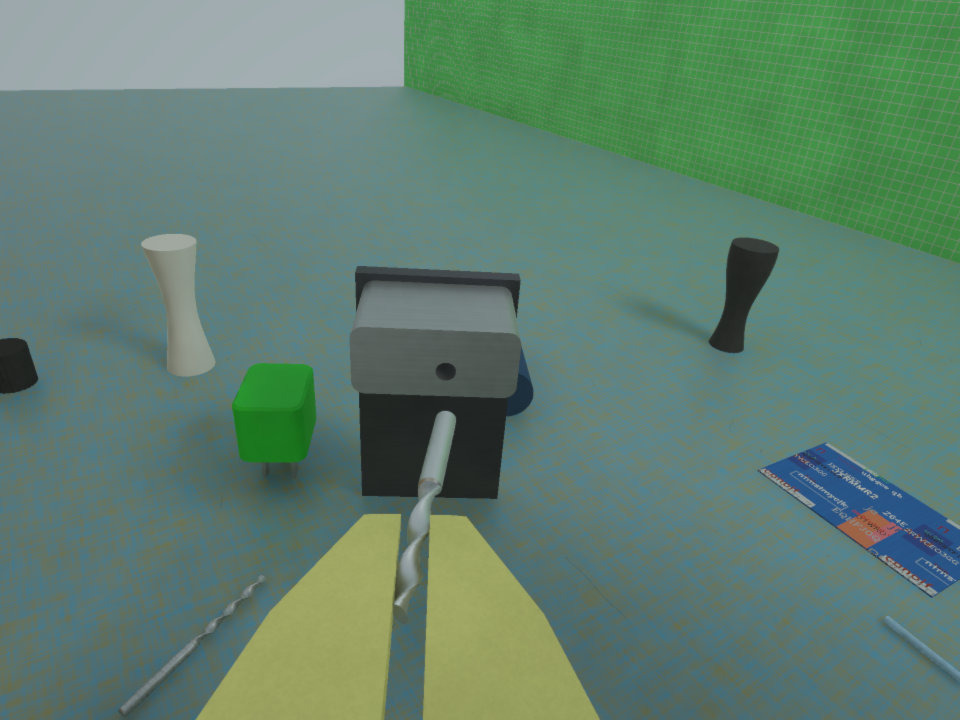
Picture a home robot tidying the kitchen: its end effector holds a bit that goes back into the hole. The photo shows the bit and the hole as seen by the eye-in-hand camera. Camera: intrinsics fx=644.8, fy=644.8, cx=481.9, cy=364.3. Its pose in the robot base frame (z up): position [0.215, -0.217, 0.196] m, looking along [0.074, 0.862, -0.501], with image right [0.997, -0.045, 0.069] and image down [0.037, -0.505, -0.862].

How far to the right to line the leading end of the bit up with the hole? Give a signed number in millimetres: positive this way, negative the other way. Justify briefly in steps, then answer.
Leading end at [446, 418], hole at [445, 371]
Gap along the axis ≈ 30.4 mm
Pushed straight in, it lands at [446, 364]
Its miss has a component of 0.7 px to the right
Scale that way ≈ 3.07 px/mm
Offset = 0.7 / 3.07 = 0.2 mm
Final answer: -0.2
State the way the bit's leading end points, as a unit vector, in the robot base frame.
[0.13, 0.99, -0.01]
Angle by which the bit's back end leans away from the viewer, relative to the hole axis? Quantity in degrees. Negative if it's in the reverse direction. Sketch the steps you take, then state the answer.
Leading end at [446, 418]
50 mm back along its center line: [415, 547]
If it were straight, that would be at [445, 551]
The difference has a component of 2.8 px toward the viewer
At about 3.32 px/mm, that's 2.8 / 3.32 = 0.8 mm
Its back end leans asin(0.8 / 50) = 1° that way, so its leading end points away from the viewer
Final answer: -1
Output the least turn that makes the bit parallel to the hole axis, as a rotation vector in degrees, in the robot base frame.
[1, 0, 7]
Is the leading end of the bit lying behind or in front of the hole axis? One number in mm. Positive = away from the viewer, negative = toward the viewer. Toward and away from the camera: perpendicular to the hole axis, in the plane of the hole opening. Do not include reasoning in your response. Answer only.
-2.7
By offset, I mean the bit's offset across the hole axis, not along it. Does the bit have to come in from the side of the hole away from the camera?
No
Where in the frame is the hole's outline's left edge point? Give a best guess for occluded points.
[435, 371]
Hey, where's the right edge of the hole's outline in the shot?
[456, 371]
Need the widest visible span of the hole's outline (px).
21 px
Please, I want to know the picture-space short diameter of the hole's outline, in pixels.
18 px
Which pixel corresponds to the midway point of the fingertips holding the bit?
[415, 519]
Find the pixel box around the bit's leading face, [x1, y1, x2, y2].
[438, 411, 454, 425]
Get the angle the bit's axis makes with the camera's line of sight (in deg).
35°
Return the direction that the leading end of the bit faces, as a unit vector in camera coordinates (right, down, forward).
[0.08, -0.48, 0.87]
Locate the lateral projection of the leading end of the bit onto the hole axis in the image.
[445, 426]
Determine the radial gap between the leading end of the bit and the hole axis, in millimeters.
2.8 mm
